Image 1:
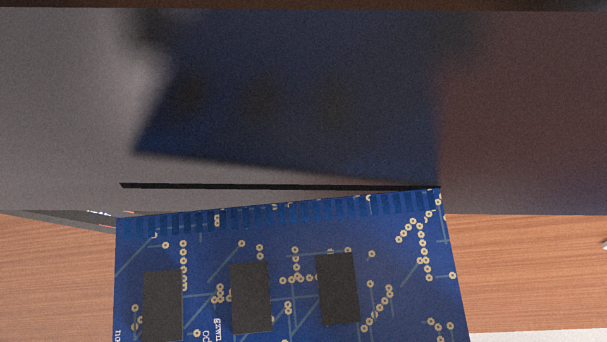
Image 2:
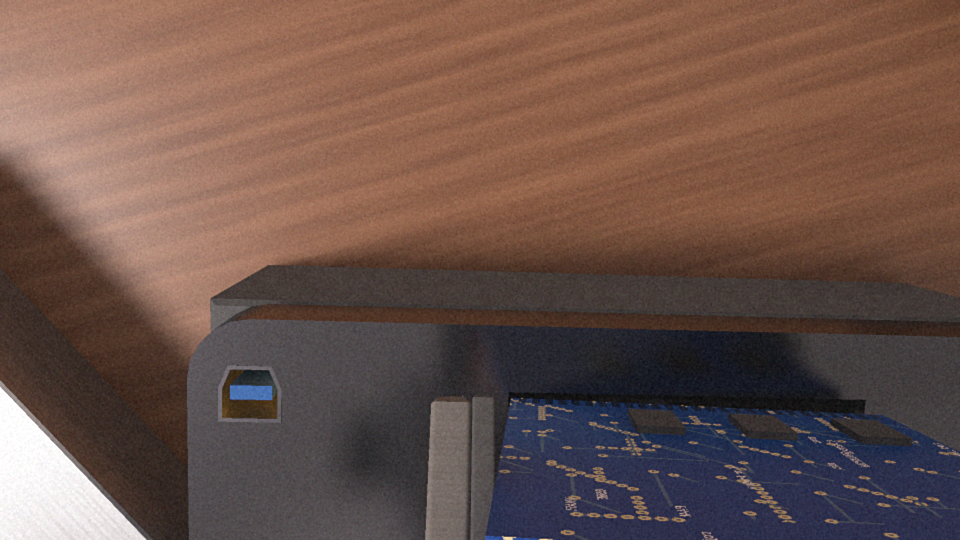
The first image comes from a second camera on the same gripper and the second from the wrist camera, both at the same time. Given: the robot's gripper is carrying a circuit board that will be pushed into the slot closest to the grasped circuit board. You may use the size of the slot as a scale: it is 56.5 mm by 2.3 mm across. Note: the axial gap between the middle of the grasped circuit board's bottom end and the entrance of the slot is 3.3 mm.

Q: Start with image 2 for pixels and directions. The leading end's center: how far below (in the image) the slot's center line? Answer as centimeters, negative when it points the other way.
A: 0.03
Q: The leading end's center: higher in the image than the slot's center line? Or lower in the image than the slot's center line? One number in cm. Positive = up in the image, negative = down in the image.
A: -0.03
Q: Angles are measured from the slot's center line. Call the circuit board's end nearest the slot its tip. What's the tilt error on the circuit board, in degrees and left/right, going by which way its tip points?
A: 6° right
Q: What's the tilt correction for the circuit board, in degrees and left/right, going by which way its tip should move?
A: 6° left
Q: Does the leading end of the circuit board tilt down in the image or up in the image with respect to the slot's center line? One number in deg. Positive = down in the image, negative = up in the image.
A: 6
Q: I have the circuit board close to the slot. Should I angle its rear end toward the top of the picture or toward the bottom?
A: Bottom
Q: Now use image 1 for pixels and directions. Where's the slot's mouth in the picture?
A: (280, 187)
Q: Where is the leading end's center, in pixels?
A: (279, 203)
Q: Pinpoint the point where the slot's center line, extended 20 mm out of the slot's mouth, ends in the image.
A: (275, 300)
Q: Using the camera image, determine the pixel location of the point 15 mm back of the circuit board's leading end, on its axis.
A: (287, 291)
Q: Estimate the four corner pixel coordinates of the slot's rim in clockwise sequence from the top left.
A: (119, 182), (441, 185), (438, 191), (123, 188)
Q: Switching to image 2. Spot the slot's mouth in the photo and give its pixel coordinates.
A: (688, 403)
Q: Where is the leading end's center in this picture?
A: (694, 411)
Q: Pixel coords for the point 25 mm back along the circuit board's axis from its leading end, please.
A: (732, 451)
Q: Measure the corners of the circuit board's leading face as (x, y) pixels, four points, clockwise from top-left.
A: (516, 397), (877, 414), (876, 425), (516, 408)
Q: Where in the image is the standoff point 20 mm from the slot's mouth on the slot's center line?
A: (731, 447)
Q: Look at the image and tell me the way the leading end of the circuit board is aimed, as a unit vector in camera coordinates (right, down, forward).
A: [0.06, -0.03, 1.00]
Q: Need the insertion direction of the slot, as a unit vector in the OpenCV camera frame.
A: [-0.05, -0.13, 0.99]
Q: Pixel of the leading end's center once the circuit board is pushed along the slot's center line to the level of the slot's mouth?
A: (688, 404)
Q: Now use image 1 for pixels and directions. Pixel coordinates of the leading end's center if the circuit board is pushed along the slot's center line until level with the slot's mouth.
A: (280, 186)
